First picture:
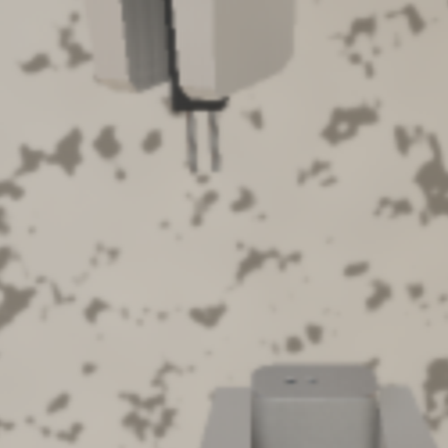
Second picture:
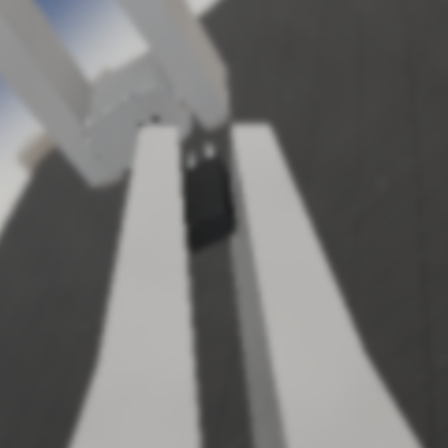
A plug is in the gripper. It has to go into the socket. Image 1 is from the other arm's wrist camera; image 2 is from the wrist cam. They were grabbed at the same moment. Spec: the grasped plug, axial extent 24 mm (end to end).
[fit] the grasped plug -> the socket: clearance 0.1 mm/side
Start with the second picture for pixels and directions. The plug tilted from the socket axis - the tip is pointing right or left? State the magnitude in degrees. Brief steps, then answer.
Tip at (200, 150)
20 mm back along its center line: (207, 216)
If it were straight, that would be at (198, 221)
The difference has a component of 7.9 px right
At about 8.5 px/mm, that's 7.9 / 8.5 = 0.9 mm
Its back end leans asin(0.9 / 20) = 3° that way, so its tip points left
Answer: left, 3°

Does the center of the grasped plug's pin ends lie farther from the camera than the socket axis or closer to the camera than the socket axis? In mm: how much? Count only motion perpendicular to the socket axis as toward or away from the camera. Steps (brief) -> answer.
The second picture: tip at (200, 150), socket at (147, 124)
The first picture: tip at (204, 171), socket at (301, 380)
Let g be the gap along the axis, d the offset away from the second picture's camera, and s the offset to the right in the second picture
s ≈ 7.5 mm
In the second picture it looks 2.7 mm out along the axis: 0.4 g + 0.91 d - 0.04 s = 2.7
In the first picture it looks 23.3 mm out along the axis: 0.9 g + 0.36 d + 0.23 s = 23.3
Solving: g = 27.5 mm, d = -8.8 mm
Answer: closer, 8.8 mm

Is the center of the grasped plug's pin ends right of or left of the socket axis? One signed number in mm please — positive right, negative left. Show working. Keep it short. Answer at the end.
Tip at (200, 150), socket at (147, 124)
Gap along the axis ≈ 27.3 mm
Pushed straight in, it lands at (202, 73)
Its miss has a component of 51.2 px right
Scale that way ≈ 6.79 px/mm
Offset = 51.2 / 6.79 = 7.5 mm
Answer: +7.5

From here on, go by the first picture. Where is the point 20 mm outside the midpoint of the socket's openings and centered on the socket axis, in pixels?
(302, 224)

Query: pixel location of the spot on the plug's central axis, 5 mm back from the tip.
(202, 129)

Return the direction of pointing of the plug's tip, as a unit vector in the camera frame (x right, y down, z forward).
[0.06, 0.97, 0.25]

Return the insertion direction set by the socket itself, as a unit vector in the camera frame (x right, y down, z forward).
[0.00, 0.97, 0.25]

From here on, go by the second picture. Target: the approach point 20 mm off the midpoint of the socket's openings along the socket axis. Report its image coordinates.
(141, 183)

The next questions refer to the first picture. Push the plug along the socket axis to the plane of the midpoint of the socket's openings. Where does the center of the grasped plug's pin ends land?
(207, 390)

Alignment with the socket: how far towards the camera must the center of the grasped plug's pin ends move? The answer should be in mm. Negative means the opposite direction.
-2.9
